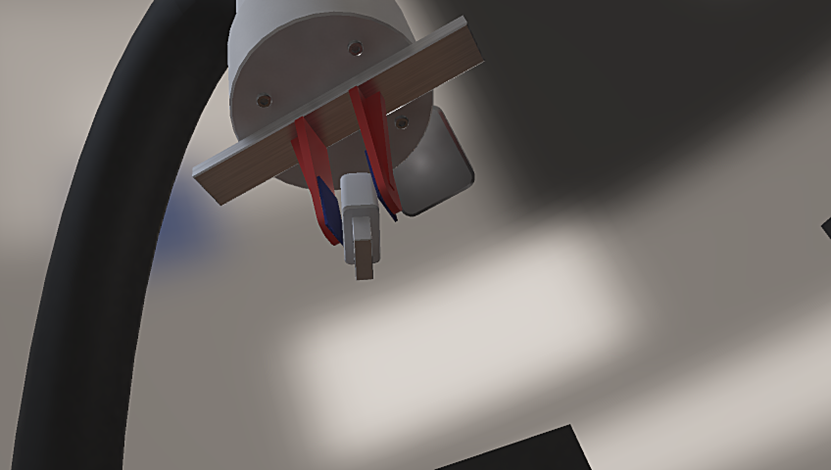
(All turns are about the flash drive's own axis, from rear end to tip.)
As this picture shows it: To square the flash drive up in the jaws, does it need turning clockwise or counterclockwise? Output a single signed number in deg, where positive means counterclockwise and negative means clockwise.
28
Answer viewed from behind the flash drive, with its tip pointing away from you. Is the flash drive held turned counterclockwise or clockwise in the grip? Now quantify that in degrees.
28 degrees counterclockwise
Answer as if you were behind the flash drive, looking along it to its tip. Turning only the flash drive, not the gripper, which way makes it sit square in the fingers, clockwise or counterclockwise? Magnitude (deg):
28 degrees clockwise
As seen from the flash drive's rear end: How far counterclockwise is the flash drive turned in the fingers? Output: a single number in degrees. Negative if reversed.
28
